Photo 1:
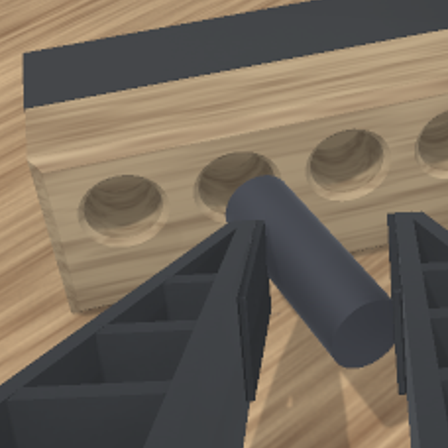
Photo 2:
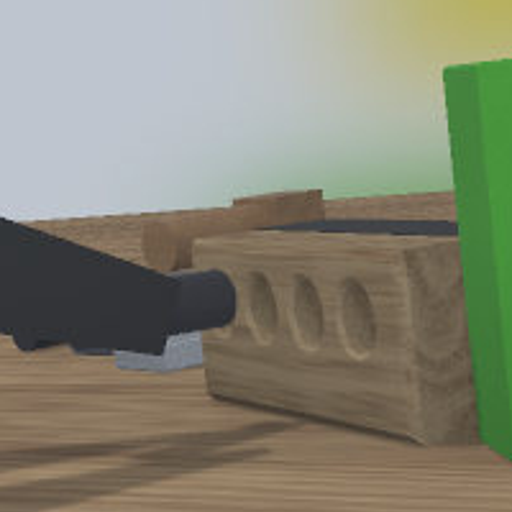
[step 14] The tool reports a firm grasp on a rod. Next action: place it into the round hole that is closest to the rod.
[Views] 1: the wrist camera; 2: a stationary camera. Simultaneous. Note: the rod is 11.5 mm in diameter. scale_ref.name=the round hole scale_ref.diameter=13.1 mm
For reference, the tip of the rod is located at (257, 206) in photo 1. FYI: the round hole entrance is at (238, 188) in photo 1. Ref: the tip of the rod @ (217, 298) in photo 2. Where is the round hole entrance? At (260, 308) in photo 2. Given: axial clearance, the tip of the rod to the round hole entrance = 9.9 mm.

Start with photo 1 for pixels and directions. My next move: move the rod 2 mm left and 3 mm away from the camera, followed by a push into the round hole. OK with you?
No. Tilt the rod's rear end 16° left, pivoting on its leading end. Then make that move, and push it straight in.
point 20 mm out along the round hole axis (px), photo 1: (259, 266)
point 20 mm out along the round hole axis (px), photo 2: (169, 322)
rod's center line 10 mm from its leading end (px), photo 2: (178, 304)
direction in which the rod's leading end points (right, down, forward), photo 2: [0.79, -0.11, 0.60]
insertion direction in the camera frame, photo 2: [0.92, -0.14, 0.36]
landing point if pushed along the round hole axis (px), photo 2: (262, 291)
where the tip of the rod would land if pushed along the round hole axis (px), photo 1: (247, 170)
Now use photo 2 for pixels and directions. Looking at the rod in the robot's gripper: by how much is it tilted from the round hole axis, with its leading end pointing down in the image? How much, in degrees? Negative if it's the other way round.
0
